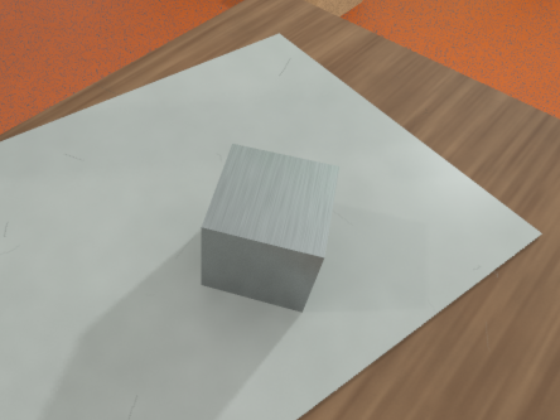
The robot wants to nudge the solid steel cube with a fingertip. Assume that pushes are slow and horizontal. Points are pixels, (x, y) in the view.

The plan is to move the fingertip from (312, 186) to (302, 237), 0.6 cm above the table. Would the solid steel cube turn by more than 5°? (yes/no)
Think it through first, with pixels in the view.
In the view, it goes mostly down.
The center of mass is at (267, 228). Projected to the push's height, it's at (263, 249).
The push's line passes right of the center of mass.
Pushing down, right of the center of mass, turns it clockwise.
Answer: yes
